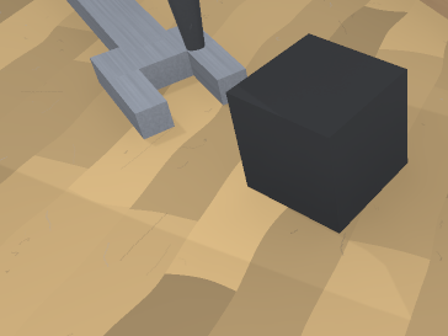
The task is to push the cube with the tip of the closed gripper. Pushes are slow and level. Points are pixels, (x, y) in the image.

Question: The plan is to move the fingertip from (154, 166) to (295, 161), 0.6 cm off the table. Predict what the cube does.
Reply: It slides, and turns counterclockwise by about 10° (seen from above).
